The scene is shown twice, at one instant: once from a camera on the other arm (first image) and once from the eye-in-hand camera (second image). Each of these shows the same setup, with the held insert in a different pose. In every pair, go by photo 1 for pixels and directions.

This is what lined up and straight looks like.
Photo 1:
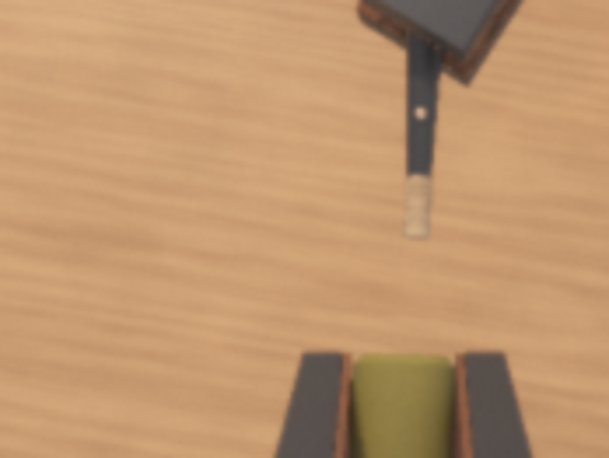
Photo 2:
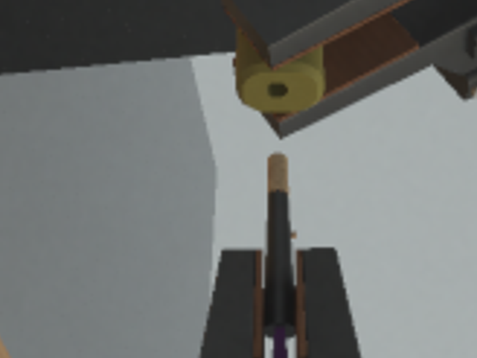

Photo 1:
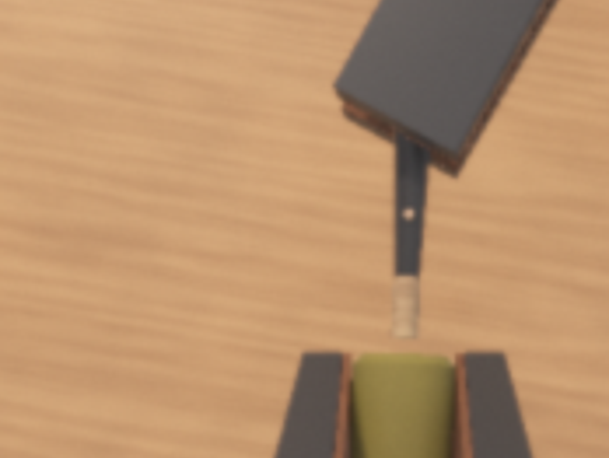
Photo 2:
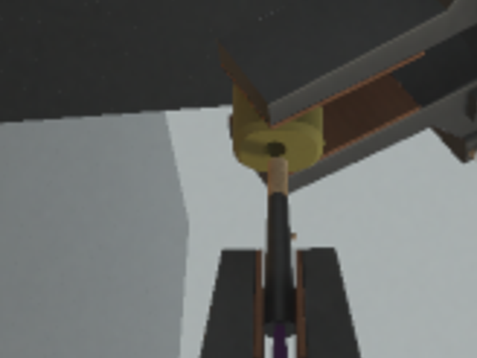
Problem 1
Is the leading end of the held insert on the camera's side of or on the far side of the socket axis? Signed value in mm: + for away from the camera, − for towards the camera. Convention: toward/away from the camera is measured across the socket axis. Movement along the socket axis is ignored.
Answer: 0
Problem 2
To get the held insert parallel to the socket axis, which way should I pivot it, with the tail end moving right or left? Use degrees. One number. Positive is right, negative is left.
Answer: 0
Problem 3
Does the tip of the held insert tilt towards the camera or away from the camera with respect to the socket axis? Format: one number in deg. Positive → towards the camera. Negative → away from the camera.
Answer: 0
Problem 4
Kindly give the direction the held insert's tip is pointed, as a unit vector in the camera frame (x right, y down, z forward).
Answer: [-0.04, 1.00, -0.02]

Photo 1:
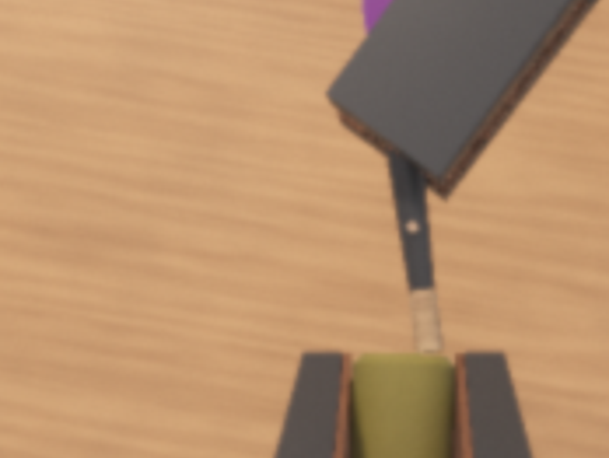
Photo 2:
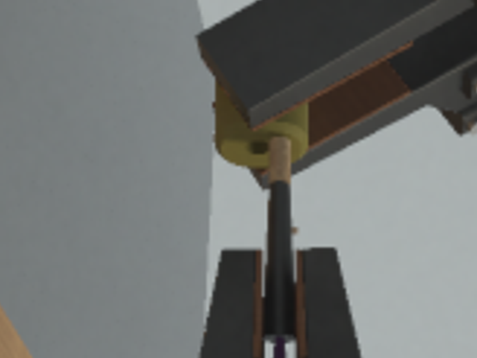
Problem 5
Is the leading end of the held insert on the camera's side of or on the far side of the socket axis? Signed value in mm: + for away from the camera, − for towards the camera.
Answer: -4
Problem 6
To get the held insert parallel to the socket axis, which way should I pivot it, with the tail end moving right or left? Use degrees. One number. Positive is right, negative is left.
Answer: 10
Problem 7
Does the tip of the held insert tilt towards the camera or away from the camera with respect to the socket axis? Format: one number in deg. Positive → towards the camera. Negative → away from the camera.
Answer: 1
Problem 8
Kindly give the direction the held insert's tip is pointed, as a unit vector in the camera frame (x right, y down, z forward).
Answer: [0.13, 0.99, -0.04]

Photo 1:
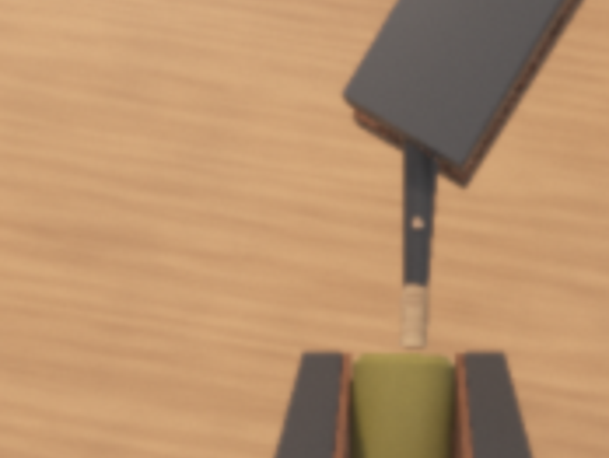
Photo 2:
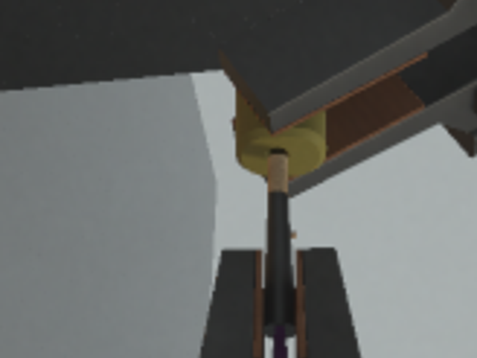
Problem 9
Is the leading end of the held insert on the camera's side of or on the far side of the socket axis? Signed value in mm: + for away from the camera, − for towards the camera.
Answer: 0
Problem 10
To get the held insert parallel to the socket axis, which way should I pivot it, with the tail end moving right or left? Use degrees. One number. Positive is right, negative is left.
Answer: 0
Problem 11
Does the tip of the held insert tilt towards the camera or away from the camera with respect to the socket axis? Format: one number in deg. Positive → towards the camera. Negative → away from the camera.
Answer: 0
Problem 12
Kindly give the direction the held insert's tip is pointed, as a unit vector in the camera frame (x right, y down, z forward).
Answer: [-0.04, 1.00, -0.02]

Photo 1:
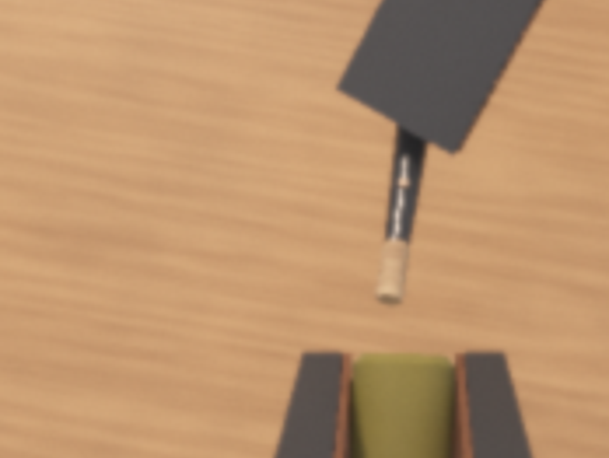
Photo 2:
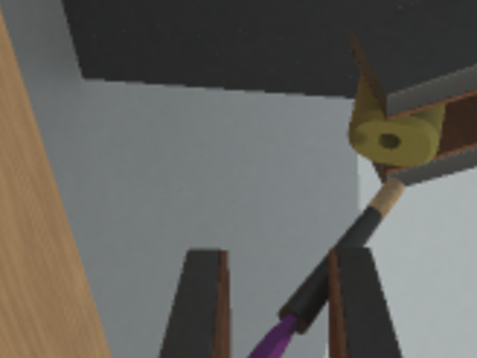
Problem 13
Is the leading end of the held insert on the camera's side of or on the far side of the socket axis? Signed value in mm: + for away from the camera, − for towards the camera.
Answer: -2
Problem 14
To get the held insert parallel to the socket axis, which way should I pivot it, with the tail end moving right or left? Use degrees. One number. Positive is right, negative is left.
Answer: -5
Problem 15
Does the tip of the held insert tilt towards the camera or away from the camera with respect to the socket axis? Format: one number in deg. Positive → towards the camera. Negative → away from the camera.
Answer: 19
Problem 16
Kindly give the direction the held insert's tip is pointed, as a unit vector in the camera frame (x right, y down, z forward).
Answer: [-0.13, 0.93, -0.35]
